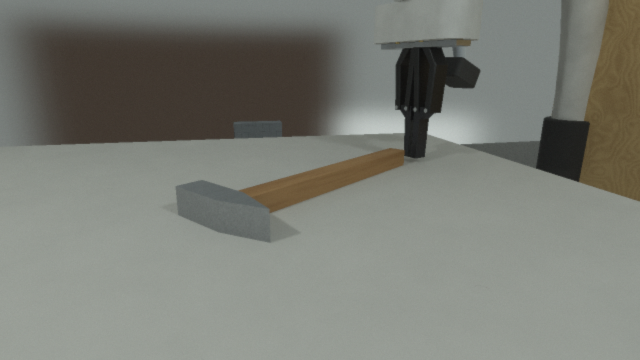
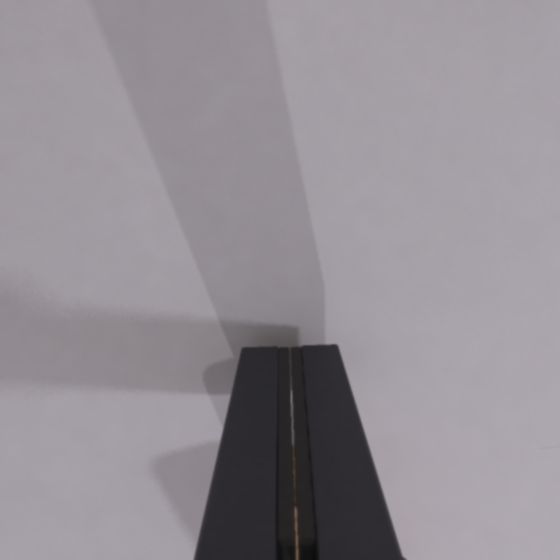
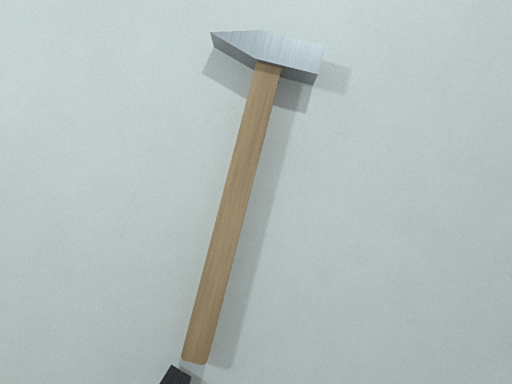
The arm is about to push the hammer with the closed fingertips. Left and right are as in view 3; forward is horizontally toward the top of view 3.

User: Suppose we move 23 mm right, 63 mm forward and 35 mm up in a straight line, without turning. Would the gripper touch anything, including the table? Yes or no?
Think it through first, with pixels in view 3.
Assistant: Path of the gripper's tip: (176, 379) to (197, 313)
Height above the table: 6 mm to 41 mm
After 16 mm, a finger hits the hammer at (184, 357).
Answer: Yes
